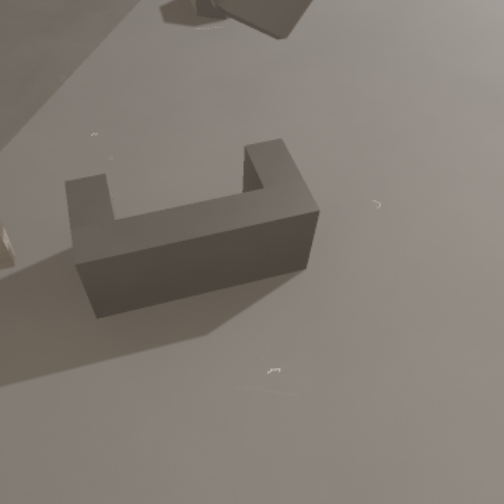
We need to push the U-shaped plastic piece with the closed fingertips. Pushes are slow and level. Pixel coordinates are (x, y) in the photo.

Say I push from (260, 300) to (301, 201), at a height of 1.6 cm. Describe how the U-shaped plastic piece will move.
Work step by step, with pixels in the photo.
In the photo, it goes mostly up.
The center of mass is at (193, 236).
The push's line passes right of the center of mass.
Pushing up, right of the center of mass, turns it counterclockwise.
Answer: It slides, and turns counterclockwise by about 20° (seen from above).
